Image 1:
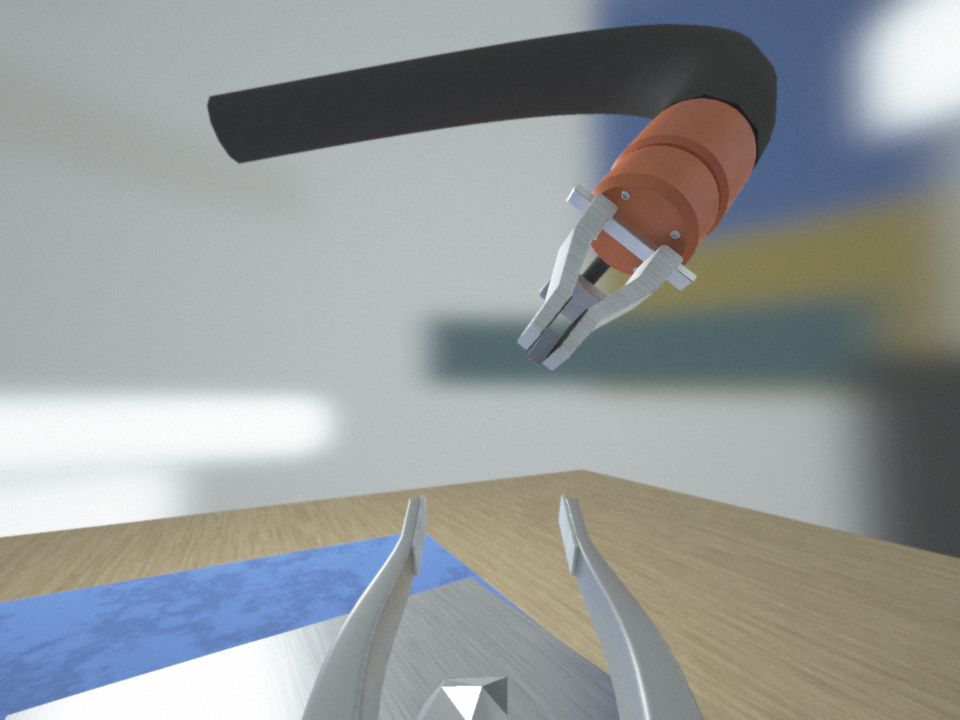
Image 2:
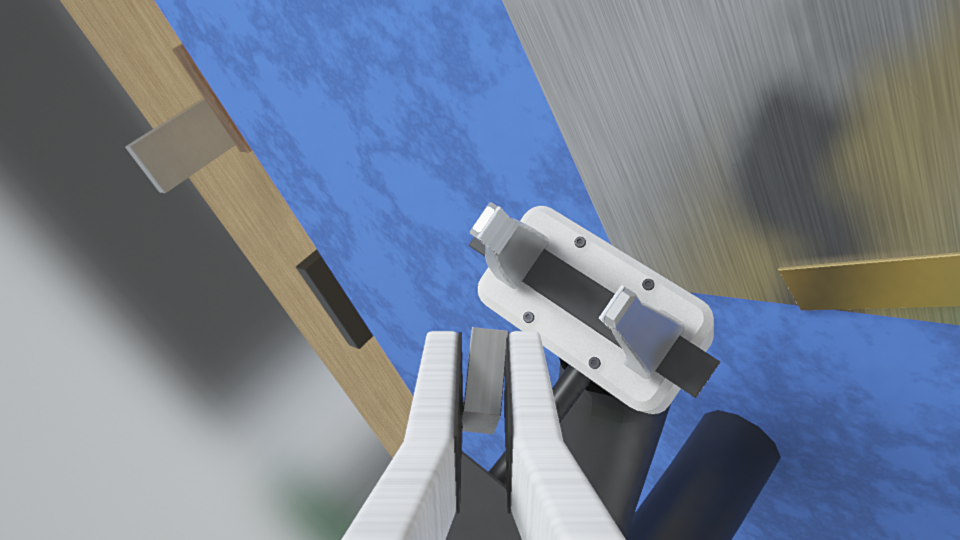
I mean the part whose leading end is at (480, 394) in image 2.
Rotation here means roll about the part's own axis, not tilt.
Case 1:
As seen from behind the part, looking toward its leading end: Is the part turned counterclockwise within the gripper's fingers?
No

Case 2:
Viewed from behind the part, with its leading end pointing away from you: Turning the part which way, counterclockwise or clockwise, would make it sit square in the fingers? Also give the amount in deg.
Counterclockwise, 5°

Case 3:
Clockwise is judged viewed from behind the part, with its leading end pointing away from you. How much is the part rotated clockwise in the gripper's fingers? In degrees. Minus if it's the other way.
5

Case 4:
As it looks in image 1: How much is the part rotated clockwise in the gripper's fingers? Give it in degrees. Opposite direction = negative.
-5
